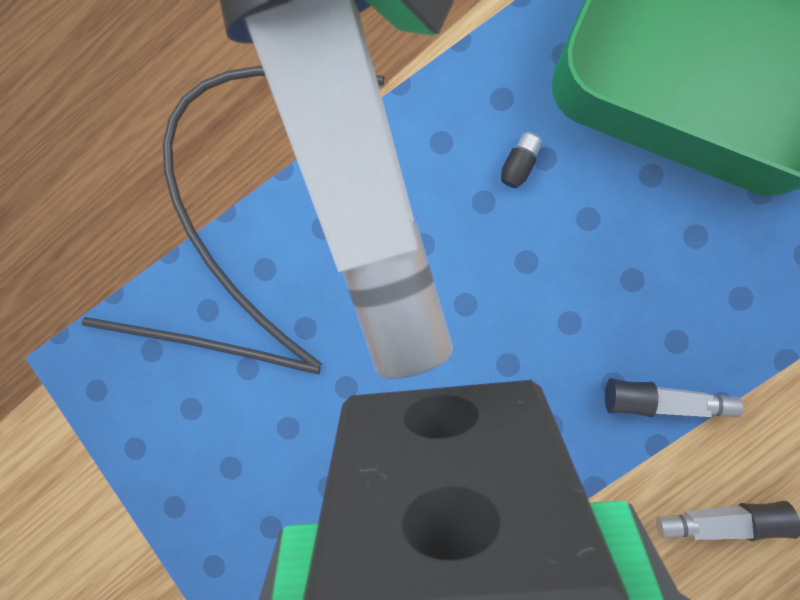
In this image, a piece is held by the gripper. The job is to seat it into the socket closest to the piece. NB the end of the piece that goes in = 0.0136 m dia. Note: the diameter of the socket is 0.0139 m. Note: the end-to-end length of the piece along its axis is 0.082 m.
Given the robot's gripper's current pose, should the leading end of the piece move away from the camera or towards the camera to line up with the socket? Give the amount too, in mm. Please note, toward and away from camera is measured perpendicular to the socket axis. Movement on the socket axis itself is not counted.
Away, 4.0 mm
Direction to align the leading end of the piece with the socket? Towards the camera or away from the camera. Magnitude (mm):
Away, 4.0 mm
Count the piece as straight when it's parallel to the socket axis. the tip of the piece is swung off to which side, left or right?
right
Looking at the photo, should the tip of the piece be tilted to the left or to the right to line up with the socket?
To the left.
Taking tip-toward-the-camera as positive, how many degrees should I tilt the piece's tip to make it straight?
-7 degrees
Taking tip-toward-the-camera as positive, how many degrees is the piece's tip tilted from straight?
7 degrees
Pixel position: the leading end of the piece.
[414, 360]
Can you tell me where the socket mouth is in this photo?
[440, 415]
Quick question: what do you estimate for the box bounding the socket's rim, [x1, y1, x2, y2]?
[403, 395, 478, 438]
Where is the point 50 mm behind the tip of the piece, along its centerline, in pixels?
[318, 52]
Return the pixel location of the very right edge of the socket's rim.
[478, 411]
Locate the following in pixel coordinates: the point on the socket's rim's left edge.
[403, 419]
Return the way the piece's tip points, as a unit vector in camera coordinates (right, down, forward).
[0.29, 0.92, 0.25]
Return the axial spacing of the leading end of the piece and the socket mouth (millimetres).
14.1 mm
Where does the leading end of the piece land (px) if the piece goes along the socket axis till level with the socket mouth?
[422, 430]
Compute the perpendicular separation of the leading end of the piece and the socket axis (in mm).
5.4 mm
